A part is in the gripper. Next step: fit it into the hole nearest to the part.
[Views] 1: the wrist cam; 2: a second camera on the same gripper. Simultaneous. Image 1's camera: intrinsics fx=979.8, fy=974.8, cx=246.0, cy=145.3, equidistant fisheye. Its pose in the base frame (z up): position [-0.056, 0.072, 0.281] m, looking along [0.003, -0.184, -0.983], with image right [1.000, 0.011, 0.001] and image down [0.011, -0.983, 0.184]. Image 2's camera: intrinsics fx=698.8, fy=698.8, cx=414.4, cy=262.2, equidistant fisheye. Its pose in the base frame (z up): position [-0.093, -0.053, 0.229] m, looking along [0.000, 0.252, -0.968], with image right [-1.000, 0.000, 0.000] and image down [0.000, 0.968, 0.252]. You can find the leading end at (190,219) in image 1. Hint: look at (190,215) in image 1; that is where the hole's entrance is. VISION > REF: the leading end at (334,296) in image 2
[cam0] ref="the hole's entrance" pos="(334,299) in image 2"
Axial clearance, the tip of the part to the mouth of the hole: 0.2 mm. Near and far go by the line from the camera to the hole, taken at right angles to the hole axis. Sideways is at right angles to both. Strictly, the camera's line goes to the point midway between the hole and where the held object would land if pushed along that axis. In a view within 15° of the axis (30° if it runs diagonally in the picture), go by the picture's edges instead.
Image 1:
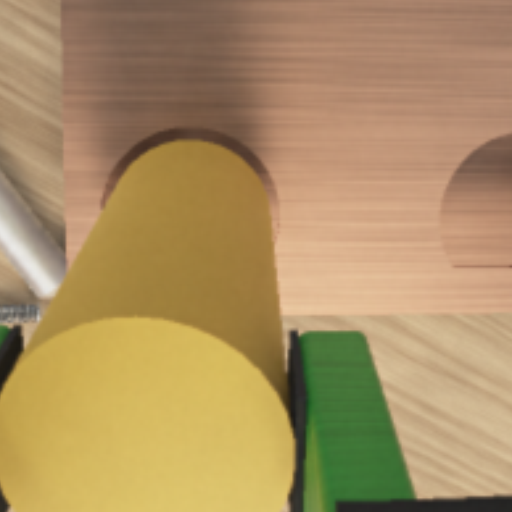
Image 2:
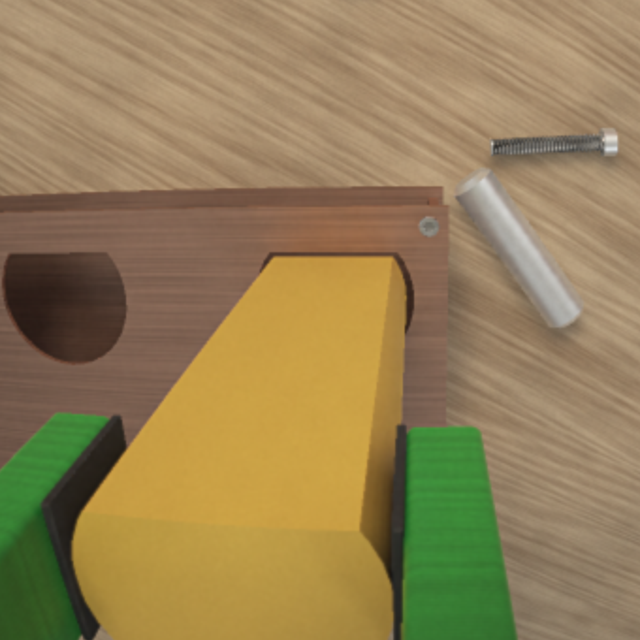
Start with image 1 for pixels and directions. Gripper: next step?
It's lined up and straight, so guide it straight in.
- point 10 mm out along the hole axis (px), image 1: (188,225)
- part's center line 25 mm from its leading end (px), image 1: (184,246)
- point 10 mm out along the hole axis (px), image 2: (330,310)
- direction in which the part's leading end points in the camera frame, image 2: [0.00, -0.25, 0.97]
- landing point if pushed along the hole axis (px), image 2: (334,296)
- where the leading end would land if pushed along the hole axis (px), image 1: (190,218)
